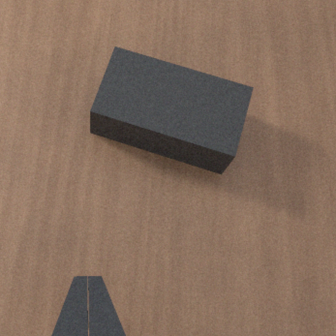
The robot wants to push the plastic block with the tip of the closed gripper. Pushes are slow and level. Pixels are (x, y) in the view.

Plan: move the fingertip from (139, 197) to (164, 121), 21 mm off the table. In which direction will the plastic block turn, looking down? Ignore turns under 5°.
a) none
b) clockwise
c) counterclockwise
a
